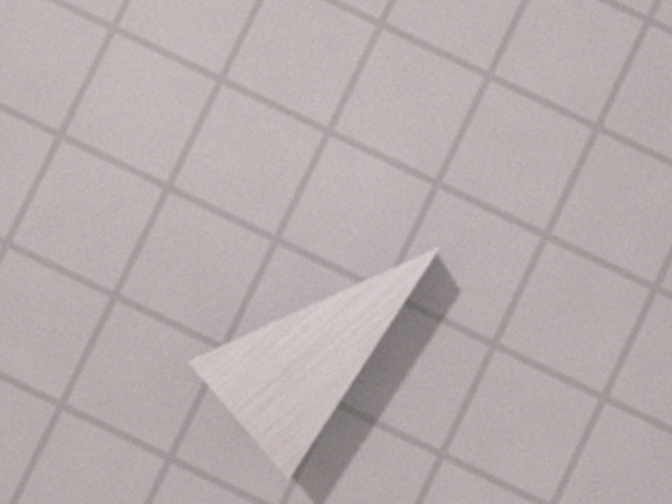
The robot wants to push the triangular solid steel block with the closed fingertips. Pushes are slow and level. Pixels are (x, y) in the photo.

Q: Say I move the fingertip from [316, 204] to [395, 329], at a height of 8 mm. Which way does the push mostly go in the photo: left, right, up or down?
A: down

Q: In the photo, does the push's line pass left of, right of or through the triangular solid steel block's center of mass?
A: Right of it

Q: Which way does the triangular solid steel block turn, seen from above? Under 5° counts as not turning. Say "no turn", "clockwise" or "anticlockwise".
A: clockwise
